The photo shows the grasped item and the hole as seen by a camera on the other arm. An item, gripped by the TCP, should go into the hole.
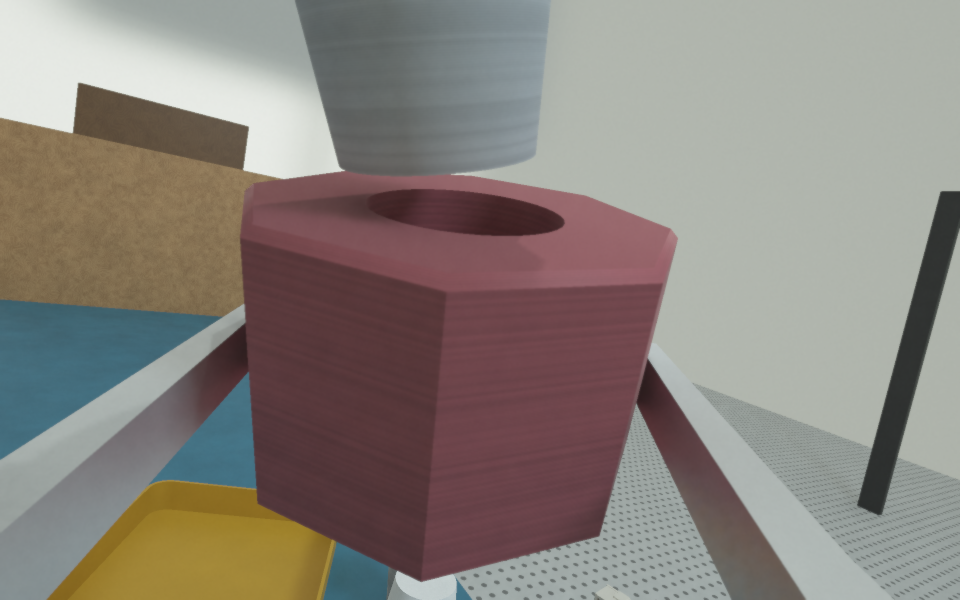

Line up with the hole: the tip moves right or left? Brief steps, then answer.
Tip at [438, 156], hole at [466, 208]
Gap along the axis ≈ 9.0 mm
Pushed straight in, it lands at [434, 208]
Its miss has a component of 31.7 px left
Scale that way ≈ 5.56 px/mm
Offset = 31.7 / 5.56 = 5.7 mm
Answer: right
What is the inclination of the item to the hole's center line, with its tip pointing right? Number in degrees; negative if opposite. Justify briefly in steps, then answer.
Tip at [438, 156]
20 mm back along its center line: [427, 24]
If it were straight, that would be at [448, 26]
The difference has a component of 20.1 px left
At about 6.45 px/mm, that's 20.1 / 6.45 = 3.1 mm
Its back end leans asin(3.1 / 20) = 9° that way, so its tip points right
Answer: 9
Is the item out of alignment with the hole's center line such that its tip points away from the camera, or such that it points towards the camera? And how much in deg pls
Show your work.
Tip at [438, 156]
20 mm back along its center line: [427, 24]
If it were straight, that would be at [448, 26]
The difference has a component of 0.6 px towards the camera
At about 0.79 px/mm, that's 0.6 / 0.79 = 0.8 mm
Its back end leans asin(0.8 / 20) = 2° that way, so its tip points away from the camera
Answer: away, 2°
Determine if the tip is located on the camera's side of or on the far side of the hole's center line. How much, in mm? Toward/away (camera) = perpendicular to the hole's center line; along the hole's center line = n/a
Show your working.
Tip at [438, 156], hole at [466, 208]
Gap along the axis ≈ 9.0 mm
Pushed straight in, it lands at [434, 208]
Its miss has a component of 3.1 px towards the camera
Scale that way ≈ 1.17 px/mm
Offset = 3.1 / 1.17 = 2.6 mm
Answer: camera's side, 2.6 mm
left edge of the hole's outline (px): [366, 199]
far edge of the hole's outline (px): [465, 191]
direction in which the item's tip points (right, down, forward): [0.05, 0.91, 0.41]
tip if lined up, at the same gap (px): [471, 158]
